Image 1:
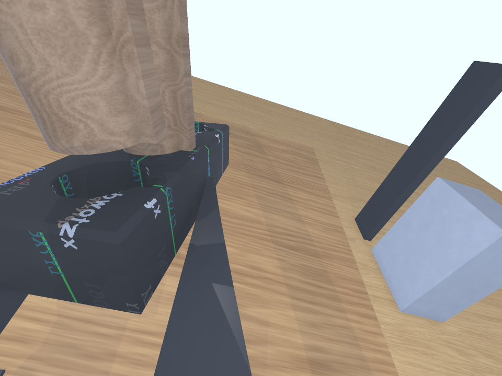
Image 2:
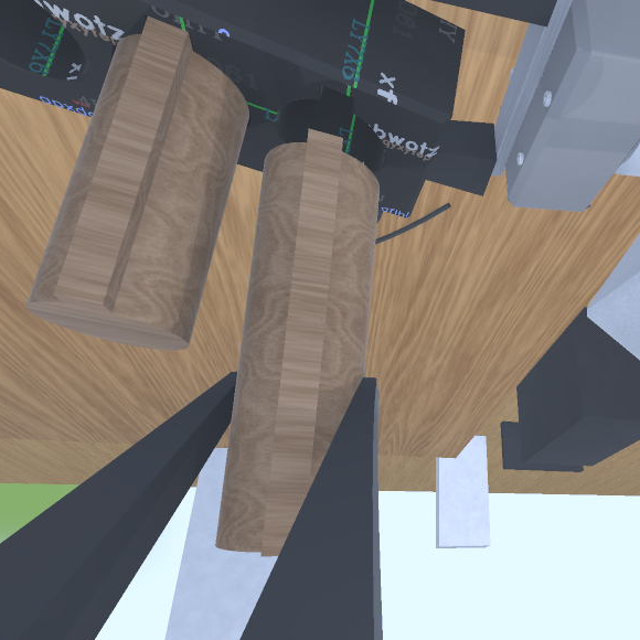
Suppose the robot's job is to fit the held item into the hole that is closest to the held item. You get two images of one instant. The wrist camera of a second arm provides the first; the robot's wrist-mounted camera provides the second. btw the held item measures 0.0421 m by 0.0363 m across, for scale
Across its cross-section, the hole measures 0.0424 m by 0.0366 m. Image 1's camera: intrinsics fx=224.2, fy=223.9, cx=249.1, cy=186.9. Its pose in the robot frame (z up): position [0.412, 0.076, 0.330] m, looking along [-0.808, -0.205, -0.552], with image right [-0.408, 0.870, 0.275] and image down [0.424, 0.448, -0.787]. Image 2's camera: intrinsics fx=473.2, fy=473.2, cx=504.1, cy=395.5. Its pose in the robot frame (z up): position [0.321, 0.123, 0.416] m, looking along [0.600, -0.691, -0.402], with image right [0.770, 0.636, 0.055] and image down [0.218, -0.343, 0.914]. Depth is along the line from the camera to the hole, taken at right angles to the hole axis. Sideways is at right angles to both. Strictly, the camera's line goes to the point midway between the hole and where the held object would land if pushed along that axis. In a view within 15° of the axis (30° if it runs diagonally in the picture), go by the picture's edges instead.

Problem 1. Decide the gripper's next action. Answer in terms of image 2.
Tilt the held item's back end 5° to the left, pivoting on its leading end. Shift the held item 5.9 mm further from the camera. Then push it straight in.
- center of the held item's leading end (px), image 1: (105, 135)
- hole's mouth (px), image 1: (104, 175)
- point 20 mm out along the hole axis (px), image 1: (91, 130)
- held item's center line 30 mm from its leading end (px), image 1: (73, 46)
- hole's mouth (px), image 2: (332, 143)
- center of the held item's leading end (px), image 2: (324, 179)
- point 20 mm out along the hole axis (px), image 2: (321, 192)
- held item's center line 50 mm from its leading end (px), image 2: (309, 321)
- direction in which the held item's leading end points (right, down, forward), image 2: [0.03, -0.99, 0.17]
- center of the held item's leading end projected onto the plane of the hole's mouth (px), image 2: (334, 132)
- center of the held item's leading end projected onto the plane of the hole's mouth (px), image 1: (116, 177)
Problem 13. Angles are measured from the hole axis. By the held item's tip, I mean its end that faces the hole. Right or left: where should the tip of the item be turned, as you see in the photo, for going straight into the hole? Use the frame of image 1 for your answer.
left
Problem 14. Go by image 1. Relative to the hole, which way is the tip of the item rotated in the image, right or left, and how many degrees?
Right, 4 degrees
